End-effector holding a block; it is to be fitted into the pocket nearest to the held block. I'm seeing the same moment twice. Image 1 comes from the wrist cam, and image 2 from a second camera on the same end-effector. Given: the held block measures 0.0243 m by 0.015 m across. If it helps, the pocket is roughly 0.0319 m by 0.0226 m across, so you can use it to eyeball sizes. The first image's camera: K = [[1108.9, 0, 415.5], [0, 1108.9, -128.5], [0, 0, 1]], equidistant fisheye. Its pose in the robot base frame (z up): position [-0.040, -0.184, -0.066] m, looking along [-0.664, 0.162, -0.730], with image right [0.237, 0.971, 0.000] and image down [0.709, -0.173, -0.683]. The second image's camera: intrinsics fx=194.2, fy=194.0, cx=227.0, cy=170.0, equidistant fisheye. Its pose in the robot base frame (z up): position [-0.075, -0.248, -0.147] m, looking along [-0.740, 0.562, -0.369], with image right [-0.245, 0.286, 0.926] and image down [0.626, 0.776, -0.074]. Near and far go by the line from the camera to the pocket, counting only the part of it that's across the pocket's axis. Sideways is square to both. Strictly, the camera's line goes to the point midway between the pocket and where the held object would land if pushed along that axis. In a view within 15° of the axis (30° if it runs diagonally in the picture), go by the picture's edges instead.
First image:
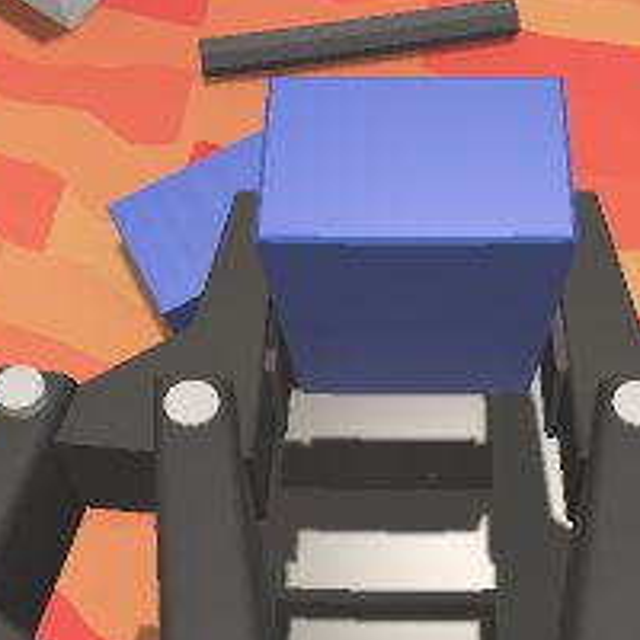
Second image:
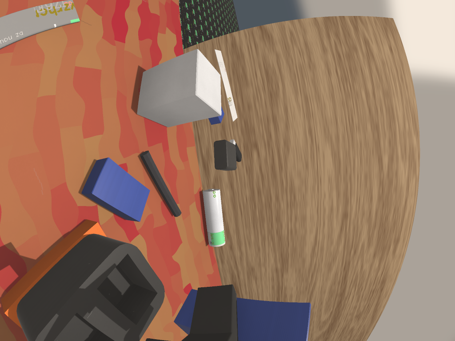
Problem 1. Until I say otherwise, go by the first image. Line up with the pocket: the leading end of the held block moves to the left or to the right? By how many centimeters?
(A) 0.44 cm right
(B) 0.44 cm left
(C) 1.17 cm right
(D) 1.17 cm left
B
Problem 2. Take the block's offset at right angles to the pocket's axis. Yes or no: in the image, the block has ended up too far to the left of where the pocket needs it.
No
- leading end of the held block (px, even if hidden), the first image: (416, 332)
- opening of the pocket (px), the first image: (384, 411)
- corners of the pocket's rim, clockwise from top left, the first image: (272, 334), (498, 335), (503, 488), (263, 486)
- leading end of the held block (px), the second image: (193, 318)
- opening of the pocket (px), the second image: (131, 292)
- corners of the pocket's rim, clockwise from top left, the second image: (127, 253), (157, 293), (136, 325), (96, 288)
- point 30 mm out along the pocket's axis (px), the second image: (183, 312)
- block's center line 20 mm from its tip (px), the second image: (242, 329)
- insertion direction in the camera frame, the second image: [-0.93, 0.07, 0.37]
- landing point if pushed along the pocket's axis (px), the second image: (136, 296)
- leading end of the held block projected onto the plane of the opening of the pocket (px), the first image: (416, 409)
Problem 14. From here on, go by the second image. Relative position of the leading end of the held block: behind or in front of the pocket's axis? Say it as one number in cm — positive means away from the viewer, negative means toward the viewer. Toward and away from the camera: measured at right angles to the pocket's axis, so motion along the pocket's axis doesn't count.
0.43
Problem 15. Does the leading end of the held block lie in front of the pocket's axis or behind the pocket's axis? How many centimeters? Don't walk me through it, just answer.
0.43 cm behind
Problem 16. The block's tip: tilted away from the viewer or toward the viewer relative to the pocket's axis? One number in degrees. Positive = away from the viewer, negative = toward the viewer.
0
